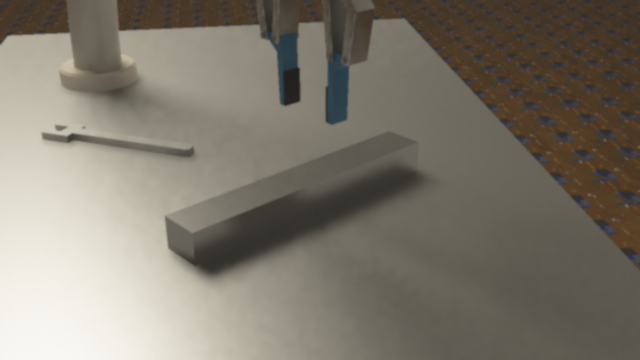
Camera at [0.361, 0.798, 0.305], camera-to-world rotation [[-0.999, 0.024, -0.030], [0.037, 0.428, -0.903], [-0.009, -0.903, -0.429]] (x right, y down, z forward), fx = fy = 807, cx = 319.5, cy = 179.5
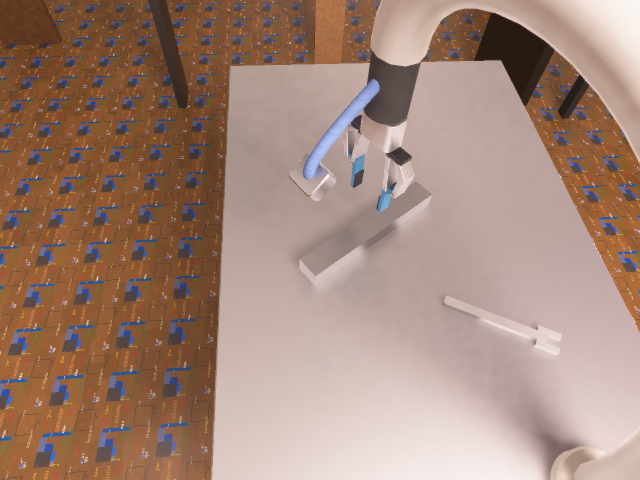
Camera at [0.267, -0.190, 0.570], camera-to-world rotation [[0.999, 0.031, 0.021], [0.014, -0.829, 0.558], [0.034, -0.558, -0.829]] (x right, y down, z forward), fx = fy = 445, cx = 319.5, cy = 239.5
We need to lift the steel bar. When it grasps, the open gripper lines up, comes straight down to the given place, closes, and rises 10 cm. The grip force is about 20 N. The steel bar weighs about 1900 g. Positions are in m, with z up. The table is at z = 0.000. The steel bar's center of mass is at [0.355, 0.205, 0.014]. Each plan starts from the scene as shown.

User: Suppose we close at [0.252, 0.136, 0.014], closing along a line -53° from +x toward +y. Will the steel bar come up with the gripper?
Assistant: No.

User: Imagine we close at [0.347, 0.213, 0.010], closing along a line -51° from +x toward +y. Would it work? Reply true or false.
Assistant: false
